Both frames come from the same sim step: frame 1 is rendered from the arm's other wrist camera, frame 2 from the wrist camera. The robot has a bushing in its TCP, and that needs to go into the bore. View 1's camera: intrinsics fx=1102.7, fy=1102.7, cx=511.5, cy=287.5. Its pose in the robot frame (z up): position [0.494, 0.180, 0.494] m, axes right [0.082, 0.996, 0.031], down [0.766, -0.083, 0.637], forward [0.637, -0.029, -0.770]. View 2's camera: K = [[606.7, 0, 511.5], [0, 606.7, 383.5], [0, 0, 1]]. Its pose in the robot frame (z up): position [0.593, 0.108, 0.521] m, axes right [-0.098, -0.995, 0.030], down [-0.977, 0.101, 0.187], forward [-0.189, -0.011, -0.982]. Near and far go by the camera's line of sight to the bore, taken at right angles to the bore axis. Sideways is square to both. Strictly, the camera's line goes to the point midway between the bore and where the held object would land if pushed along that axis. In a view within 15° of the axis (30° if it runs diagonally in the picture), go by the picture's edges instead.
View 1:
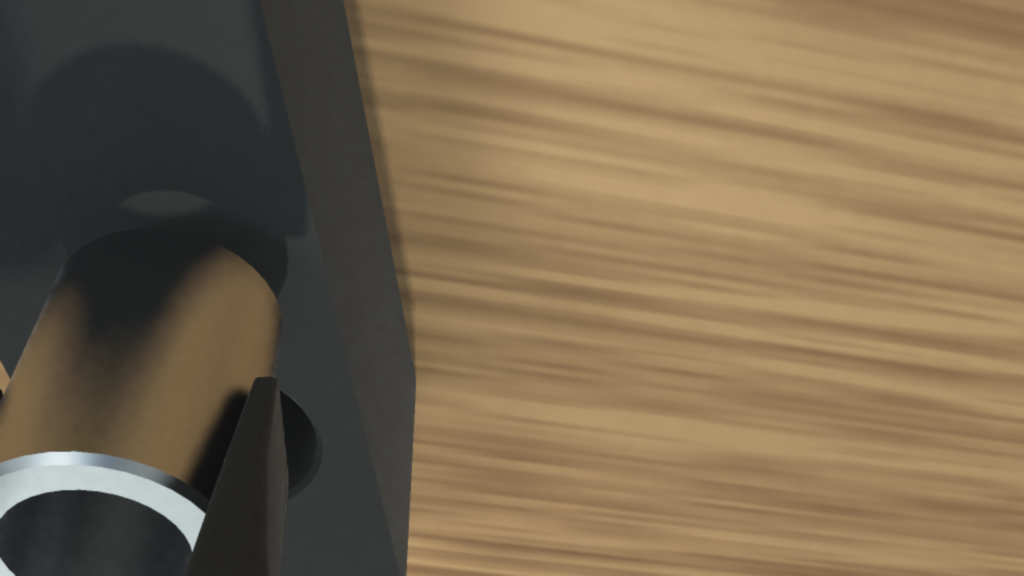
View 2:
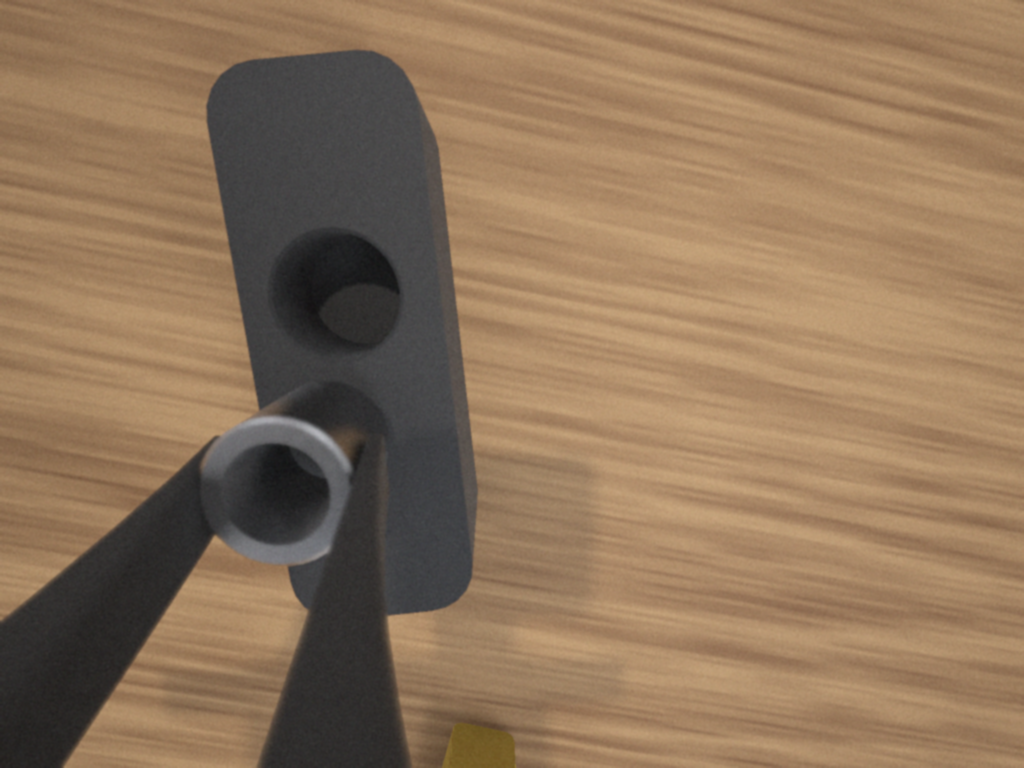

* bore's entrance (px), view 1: (214, 445)
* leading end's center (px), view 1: (169, 318)
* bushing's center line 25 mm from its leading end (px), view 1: (106, 516)
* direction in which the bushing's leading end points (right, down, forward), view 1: [-0.03, -0.64, 0.77]
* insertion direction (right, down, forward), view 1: [-0.03, -0.64, 0.77]
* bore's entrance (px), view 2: (335, 296)
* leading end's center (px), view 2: (329, 439)
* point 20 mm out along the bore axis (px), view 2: (303, 302)
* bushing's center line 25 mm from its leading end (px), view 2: (284, 486)
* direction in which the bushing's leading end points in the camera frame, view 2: [-0.03, -0.19, 0.98]
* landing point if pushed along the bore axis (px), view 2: (338, 429)
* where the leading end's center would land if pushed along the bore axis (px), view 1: (183, 274)
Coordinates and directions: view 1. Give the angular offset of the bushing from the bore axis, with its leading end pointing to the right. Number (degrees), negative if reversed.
0
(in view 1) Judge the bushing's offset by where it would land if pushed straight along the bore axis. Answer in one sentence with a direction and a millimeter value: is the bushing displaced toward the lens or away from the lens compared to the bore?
It is displaced 25.1 mm toward the lens.
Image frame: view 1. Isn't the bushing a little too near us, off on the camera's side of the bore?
Yes
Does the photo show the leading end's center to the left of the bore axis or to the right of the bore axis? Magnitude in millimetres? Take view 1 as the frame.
left, 8.1 mm
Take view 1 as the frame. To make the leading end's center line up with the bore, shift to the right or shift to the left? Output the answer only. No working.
right
